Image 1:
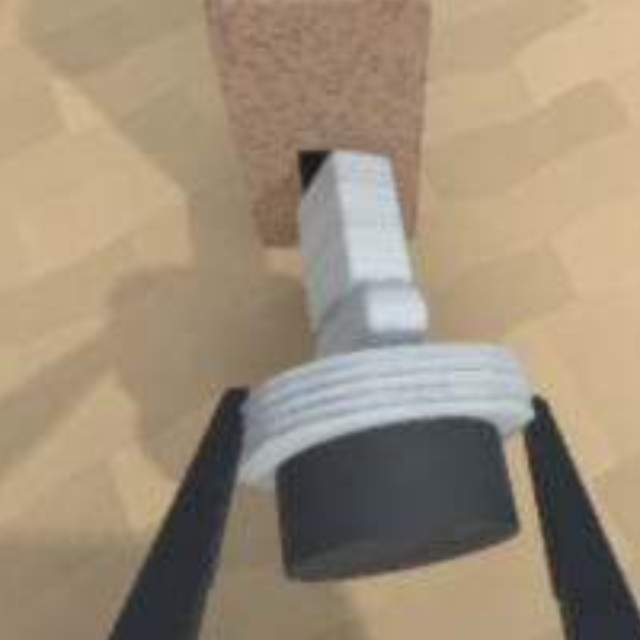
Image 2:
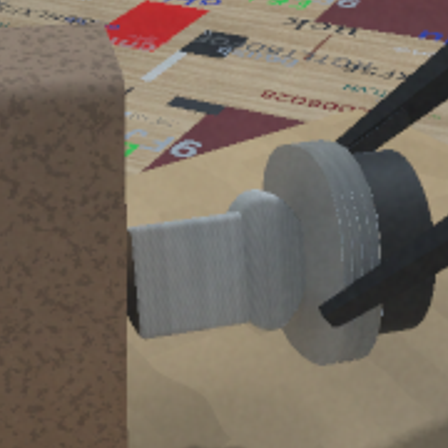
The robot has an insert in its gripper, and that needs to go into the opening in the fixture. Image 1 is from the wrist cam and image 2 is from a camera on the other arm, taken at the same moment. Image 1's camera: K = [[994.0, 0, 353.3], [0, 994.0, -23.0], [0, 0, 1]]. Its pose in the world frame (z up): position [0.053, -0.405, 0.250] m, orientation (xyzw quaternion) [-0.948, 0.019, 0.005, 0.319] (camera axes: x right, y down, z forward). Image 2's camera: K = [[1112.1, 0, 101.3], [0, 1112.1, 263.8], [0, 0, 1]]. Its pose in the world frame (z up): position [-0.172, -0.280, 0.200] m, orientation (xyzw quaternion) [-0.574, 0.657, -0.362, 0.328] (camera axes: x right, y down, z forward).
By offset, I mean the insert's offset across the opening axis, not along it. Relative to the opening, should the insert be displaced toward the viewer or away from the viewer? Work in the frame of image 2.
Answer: Away from the viewer
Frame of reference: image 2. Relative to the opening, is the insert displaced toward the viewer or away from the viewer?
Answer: Toward the viewer
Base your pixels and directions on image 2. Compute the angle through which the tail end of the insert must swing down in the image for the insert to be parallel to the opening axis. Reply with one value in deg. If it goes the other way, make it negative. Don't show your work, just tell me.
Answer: +4
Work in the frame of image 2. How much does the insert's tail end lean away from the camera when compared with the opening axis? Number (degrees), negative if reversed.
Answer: +6
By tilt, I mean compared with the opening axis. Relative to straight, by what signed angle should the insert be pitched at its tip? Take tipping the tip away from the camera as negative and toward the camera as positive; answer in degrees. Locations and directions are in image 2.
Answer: -6°
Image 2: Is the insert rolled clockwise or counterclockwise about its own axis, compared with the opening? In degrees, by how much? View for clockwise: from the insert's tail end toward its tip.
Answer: 20 degrees clockwise
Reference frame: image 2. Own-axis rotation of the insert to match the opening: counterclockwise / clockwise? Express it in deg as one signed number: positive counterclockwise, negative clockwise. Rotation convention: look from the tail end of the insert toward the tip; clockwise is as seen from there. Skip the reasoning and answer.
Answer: +20
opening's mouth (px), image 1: (333, 178)
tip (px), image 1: (343, 180)
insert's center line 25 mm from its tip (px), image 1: (361, 296)
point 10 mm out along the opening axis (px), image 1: (334, 222)
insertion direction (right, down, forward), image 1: [-0.03, -0.80, 0.60]
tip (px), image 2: (129, 279)
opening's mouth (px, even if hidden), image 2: (115, 309)
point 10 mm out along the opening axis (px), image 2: (156, 306)
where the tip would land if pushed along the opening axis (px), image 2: (113, 281)
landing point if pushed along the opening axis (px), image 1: (343, 164)
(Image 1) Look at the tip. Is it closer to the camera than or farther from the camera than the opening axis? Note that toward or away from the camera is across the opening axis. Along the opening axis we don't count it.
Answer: closer
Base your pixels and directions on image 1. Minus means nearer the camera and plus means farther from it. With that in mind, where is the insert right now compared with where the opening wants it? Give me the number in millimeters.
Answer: -6.8 mm
